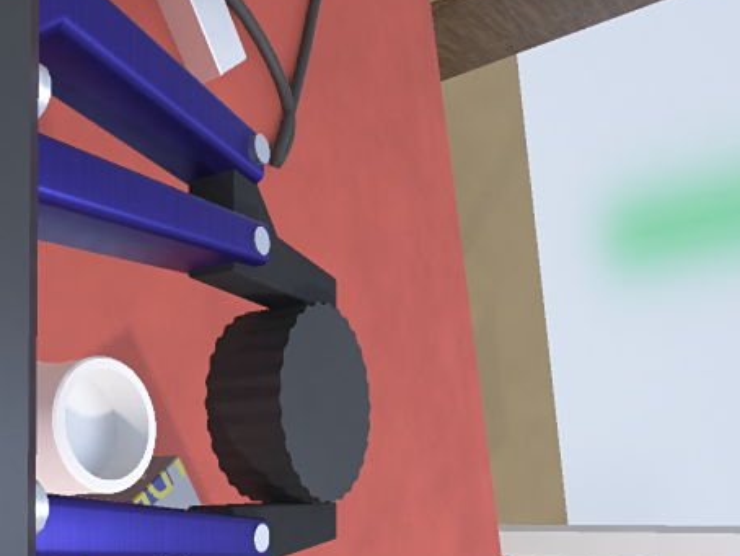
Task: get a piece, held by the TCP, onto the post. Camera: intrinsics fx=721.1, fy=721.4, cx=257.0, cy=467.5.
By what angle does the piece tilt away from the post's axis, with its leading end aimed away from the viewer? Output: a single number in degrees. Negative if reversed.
-3
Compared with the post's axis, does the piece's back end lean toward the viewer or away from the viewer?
Away
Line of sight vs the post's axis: 43 deg
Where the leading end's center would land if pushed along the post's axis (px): [108, 424]
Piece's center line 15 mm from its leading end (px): [327, 403]
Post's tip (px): [109, 424]
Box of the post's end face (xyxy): [57, 358, 155, 489]
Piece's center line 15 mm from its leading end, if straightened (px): [325, 400]
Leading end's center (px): [260, 407]
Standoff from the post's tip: 45 mm
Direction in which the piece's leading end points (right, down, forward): [-0.85, 0.01, 0.53]
